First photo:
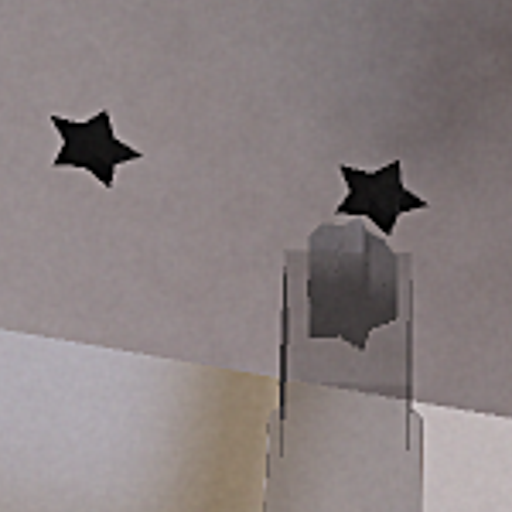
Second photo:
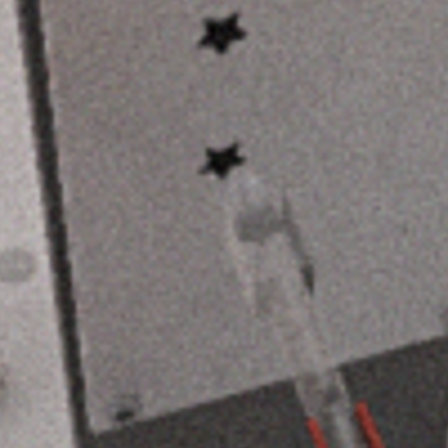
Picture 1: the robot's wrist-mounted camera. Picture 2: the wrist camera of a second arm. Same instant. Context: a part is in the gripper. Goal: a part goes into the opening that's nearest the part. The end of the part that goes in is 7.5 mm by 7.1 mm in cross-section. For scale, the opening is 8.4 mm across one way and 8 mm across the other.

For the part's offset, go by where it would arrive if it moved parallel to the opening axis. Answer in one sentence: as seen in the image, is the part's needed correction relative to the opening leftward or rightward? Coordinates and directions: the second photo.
Its needed correction is leftward.

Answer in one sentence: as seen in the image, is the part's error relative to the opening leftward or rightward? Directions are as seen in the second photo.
Its error is rightward.

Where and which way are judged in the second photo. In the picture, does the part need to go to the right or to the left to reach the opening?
It needs to go to the left.

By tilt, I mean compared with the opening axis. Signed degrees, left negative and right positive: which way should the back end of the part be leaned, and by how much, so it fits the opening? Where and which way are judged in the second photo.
+4°

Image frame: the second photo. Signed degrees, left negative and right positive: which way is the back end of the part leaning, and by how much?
-4°

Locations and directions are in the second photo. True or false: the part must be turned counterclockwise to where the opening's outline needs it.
False

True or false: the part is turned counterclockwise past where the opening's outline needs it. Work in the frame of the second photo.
True

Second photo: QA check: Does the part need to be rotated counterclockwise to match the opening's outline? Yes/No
No

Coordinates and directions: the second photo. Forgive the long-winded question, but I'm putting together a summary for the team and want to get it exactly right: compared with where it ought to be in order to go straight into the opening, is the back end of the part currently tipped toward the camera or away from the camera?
Away

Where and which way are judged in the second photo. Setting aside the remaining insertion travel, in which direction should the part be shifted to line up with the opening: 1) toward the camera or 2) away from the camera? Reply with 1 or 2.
2
